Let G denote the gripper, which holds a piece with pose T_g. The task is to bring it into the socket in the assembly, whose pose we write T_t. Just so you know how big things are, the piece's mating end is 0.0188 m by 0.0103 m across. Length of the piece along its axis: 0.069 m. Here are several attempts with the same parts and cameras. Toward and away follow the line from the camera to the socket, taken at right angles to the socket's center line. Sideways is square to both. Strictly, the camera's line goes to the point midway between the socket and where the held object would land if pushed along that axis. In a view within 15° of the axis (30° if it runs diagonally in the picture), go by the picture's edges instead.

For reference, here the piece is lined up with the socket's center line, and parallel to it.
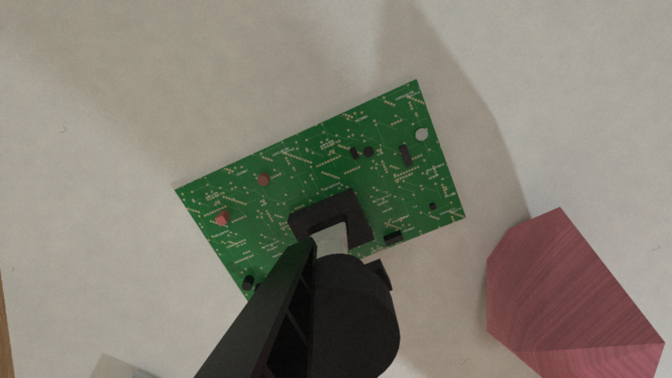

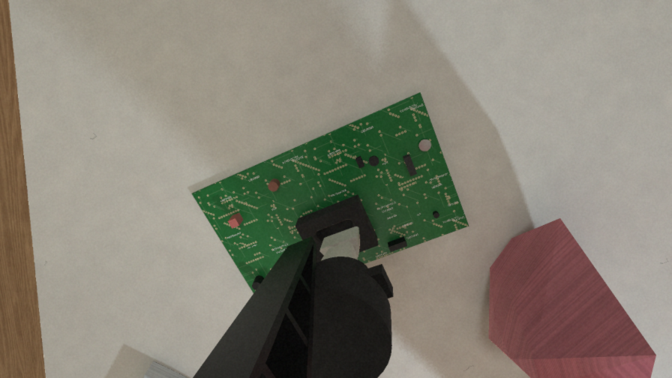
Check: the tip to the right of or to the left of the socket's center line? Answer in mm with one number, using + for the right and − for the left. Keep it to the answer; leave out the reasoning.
4.0

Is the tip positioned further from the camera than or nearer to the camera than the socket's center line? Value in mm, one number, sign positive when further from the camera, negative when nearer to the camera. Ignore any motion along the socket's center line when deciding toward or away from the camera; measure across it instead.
-4.6

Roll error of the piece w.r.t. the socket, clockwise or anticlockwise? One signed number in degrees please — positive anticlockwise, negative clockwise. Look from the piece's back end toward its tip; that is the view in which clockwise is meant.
0
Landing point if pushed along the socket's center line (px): (345, 228)

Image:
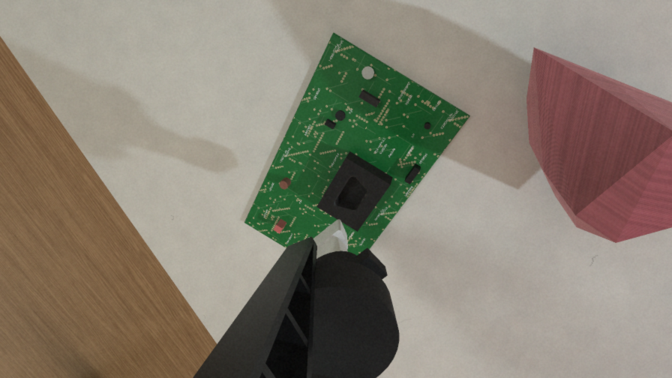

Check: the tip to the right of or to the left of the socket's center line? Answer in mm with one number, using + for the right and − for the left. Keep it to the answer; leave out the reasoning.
-0.4

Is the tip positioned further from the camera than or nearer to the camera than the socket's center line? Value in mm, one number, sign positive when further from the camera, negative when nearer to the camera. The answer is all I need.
9.0

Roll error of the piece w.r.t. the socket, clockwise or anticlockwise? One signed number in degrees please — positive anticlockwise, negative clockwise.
-20
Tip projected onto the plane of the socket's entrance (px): (345, 208)

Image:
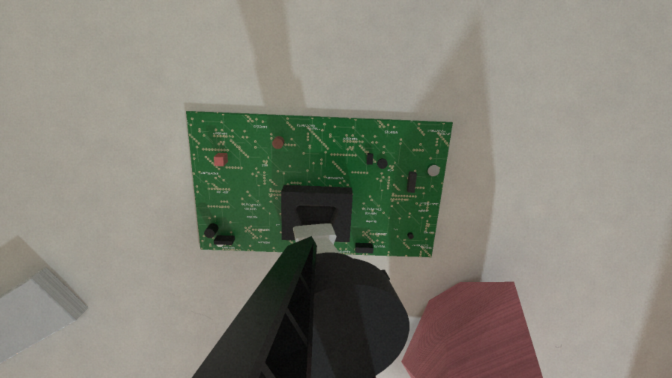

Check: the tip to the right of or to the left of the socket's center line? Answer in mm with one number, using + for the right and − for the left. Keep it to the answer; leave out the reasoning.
-1.0

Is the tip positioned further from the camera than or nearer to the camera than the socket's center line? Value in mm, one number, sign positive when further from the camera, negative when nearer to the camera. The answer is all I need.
3.0

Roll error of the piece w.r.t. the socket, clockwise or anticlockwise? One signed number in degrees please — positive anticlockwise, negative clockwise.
2
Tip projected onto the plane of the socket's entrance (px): (313, 222)

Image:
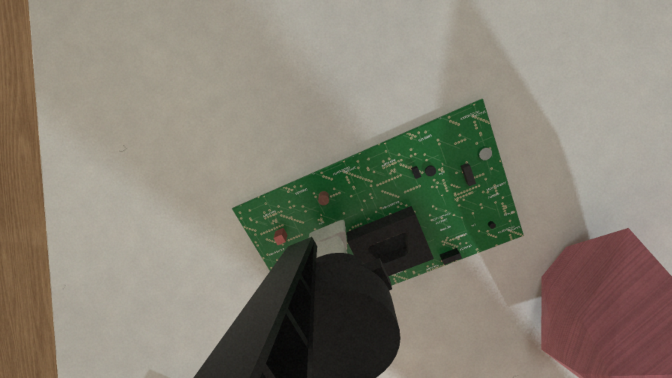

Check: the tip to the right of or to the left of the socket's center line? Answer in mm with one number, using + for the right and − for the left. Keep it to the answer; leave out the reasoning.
-28.5

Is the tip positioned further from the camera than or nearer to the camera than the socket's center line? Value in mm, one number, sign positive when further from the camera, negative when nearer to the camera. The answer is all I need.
-14.0

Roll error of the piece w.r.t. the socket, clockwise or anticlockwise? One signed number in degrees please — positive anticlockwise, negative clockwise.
0
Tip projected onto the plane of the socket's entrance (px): (330, 233)

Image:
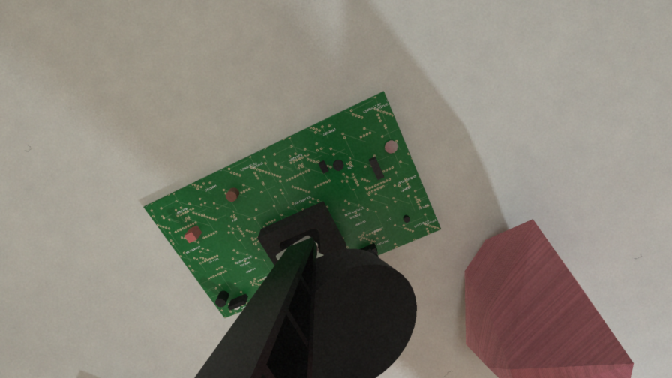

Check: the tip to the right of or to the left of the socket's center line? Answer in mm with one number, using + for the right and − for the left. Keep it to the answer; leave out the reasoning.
-2.5

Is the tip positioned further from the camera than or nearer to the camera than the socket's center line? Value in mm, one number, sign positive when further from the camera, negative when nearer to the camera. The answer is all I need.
1.9

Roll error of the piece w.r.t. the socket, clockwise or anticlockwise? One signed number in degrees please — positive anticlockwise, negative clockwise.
-1
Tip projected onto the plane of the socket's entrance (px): (297, 248)

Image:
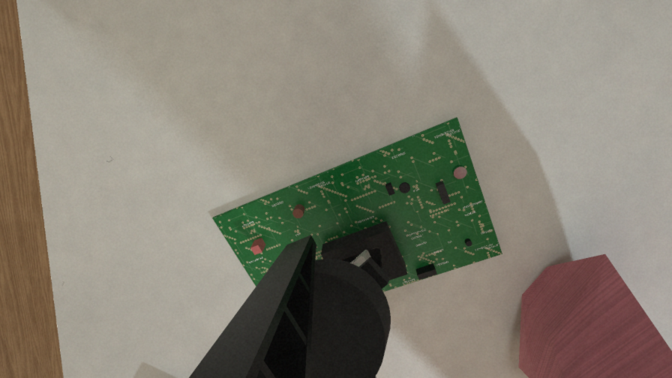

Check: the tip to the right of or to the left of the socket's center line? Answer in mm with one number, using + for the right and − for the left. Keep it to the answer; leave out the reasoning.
-2.0

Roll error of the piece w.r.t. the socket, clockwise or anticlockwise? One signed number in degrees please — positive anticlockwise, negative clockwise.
23
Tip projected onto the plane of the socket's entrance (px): (360, 264)

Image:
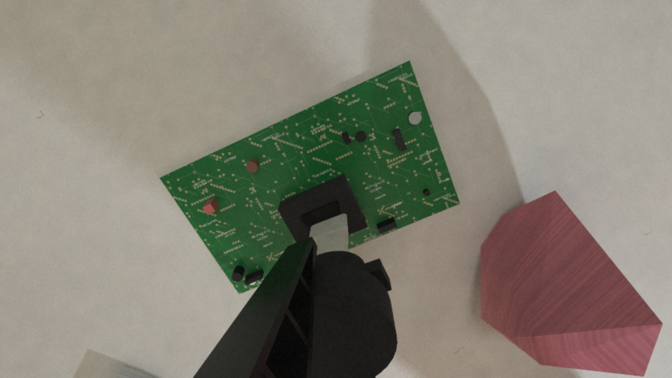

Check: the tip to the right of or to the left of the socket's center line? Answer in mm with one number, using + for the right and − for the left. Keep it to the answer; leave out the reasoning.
4.1

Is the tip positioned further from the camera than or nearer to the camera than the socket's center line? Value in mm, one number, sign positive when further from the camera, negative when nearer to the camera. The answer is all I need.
3.0

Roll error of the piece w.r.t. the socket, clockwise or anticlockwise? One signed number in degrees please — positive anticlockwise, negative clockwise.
0
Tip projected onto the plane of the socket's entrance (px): (331, 223)
